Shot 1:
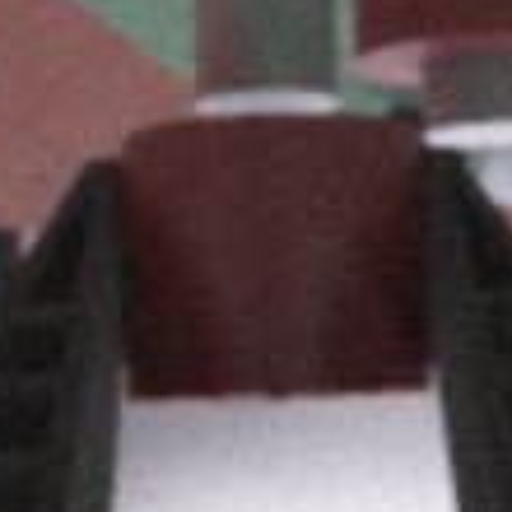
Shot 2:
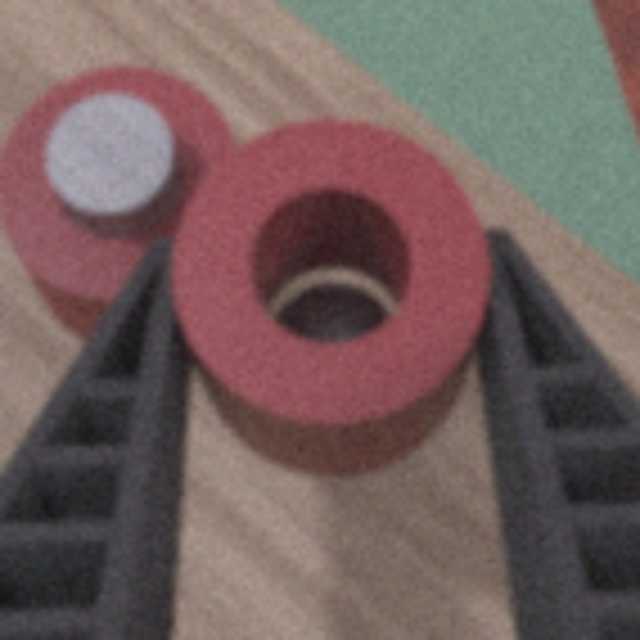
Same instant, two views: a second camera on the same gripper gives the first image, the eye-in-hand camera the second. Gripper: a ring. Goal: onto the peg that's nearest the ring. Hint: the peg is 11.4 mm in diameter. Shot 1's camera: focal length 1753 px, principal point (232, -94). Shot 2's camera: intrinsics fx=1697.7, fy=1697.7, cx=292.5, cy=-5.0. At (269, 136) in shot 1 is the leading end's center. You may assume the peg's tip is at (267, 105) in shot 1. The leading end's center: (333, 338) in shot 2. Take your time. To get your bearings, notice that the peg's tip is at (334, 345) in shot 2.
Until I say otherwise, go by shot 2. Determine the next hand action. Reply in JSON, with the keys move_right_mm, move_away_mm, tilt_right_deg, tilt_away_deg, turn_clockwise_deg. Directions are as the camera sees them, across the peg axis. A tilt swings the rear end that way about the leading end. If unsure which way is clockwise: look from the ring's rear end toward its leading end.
{"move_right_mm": 0.1, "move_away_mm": 0.0, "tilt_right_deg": 0, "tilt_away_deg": 0, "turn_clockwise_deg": 0}

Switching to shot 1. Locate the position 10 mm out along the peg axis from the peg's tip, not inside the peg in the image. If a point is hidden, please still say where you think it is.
(272, 232)

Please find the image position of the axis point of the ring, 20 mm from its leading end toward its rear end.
(279, 399)

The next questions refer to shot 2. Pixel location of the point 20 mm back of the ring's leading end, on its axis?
(330, 264)

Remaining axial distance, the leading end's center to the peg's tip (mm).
2.5 mm

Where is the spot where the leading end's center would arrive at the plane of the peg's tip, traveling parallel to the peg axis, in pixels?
(333, 345)

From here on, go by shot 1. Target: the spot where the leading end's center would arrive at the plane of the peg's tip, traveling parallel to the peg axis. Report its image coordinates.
(268, 105)
